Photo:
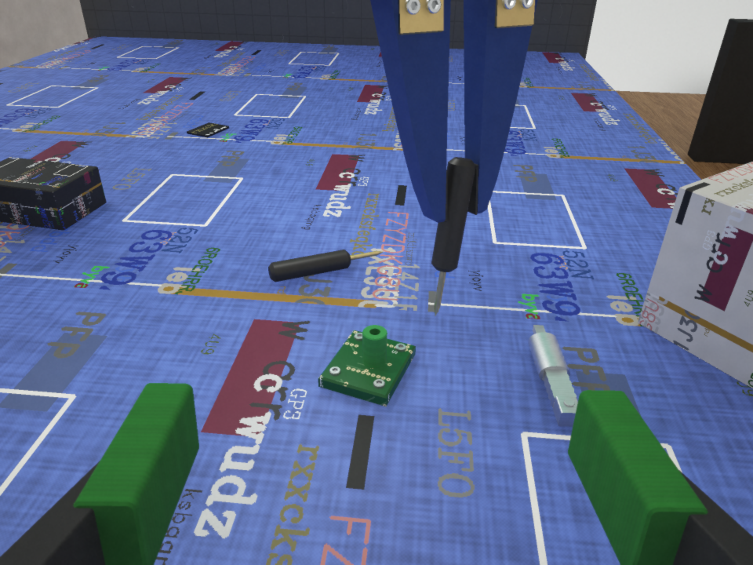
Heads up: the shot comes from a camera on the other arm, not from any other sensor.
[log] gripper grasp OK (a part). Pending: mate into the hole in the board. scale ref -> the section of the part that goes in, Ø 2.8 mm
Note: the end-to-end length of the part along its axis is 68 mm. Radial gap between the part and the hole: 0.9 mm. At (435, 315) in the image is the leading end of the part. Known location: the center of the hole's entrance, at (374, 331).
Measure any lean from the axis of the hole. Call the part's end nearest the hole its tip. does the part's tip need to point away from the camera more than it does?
yes

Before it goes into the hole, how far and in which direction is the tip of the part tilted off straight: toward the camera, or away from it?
12° toward the camera

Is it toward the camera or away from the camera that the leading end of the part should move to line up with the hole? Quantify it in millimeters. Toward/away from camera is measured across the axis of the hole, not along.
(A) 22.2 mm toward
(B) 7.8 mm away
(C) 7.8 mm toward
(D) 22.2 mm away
C

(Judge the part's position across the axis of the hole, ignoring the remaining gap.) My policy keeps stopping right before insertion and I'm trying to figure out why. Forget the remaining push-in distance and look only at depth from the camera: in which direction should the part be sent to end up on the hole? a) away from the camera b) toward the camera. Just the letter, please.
b

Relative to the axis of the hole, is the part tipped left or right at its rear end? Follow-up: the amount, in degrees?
5° right

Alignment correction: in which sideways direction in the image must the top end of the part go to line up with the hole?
Left

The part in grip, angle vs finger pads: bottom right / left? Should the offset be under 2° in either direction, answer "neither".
left

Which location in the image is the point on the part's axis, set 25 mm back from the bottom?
(444, 261)

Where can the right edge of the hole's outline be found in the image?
(380, 332)

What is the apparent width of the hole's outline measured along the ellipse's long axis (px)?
11

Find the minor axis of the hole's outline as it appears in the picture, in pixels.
7

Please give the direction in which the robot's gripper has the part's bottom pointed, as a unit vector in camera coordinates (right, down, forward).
[-0.12, 0.93, 0.35]

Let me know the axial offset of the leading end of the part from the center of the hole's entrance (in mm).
4.7

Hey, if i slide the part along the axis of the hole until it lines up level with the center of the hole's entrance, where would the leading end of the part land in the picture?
(434, 324)
